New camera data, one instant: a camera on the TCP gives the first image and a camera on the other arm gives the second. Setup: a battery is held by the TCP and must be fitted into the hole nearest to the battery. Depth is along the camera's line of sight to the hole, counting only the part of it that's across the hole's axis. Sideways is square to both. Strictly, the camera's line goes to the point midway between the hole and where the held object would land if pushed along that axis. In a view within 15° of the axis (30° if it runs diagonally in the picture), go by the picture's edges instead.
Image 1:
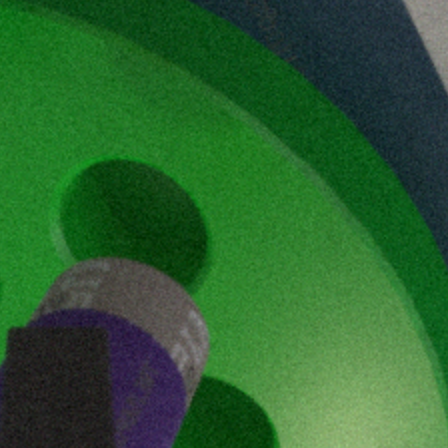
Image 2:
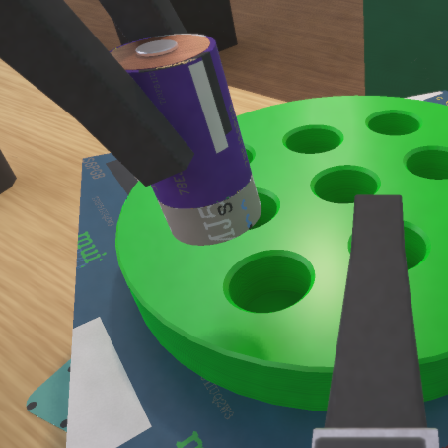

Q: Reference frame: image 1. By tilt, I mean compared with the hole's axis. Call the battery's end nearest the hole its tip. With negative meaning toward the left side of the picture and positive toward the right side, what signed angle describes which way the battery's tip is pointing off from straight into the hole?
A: -3.4°
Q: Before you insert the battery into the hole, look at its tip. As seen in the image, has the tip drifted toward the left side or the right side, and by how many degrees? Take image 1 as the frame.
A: The left side, 3.4 degrees
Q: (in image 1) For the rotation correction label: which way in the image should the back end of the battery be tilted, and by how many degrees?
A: Left, 3.4°
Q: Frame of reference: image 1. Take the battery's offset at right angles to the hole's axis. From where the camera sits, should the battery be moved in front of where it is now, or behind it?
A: behind
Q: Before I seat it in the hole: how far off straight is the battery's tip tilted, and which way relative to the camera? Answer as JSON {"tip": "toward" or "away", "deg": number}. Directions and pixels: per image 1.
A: {"tip": "away", "deg": 1.7}
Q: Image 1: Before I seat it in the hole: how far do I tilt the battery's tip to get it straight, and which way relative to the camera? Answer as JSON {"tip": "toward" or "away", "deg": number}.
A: {"tip": "toward", "deg": 1.7}
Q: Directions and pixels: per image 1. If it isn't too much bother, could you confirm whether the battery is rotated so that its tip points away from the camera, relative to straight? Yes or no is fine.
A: Yes
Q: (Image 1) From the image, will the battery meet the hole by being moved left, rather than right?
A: Yes
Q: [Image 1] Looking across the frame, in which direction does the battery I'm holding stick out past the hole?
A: To the right.
